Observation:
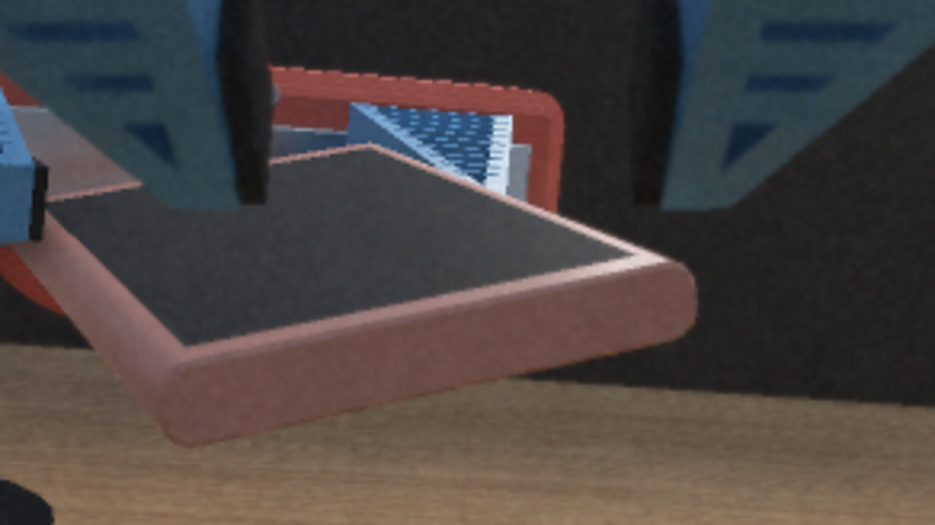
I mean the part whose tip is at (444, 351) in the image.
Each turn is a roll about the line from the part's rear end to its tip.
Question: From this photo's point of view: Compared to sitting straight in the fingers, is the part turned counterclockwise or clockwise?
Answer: counterclockwise
